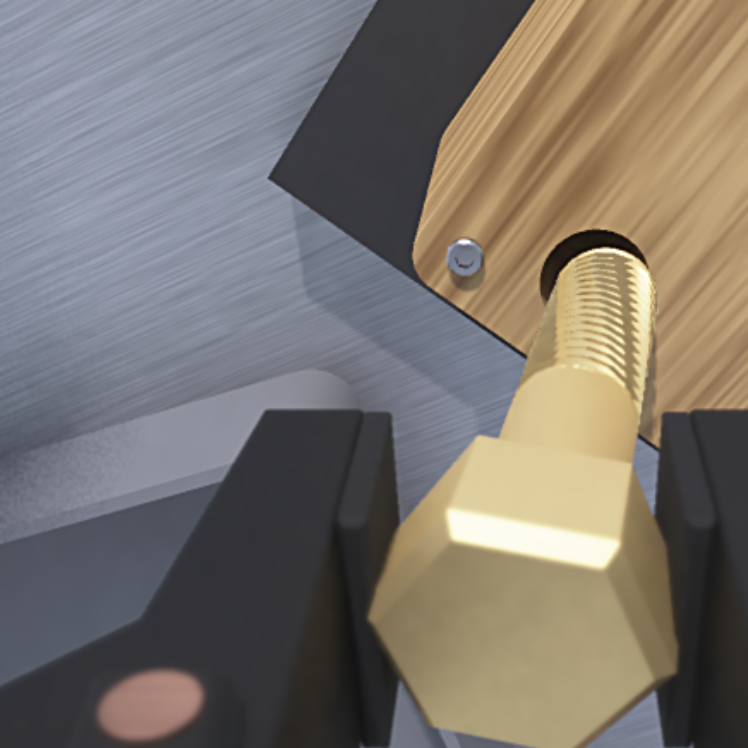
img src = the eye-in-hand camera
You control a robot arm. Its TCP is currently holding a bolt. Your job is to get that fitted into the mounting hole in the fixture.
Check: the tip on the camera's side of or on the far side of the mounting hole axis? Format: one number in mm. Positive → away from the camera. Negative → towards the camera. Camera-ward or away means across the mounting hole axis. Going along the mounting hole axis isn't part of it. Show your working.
Tip at (606, 297), mounting hole at (594, 283)
Gap along the axis ≈ 2.7 mm
Pushed straight in, it lands at (605, 288)
Its miss has a component of 6.3 px away from the camera
Scale that way ≈ 8.34 px/mm
Offset = 6.3 / 8.34 = 0.8 mm
=> 0.8
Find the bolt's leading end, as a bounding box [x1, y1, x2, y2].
[556, 247, 657, 344]
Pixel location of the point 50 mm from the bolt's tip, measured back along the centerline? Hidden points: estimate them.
(542, 542)
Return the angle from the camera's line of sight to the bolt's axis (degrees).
22 degrees
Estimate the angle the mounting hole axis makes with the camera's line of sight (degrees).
21 degrees
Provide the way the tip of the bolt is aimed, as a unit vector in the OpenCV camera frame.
[0.16, -0.55, 0.82]
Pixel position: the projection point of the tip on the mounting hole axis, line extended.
(596, 292)
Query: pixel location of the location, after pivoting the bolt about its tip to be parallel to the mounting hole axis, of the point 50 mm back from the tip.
(646, 545)
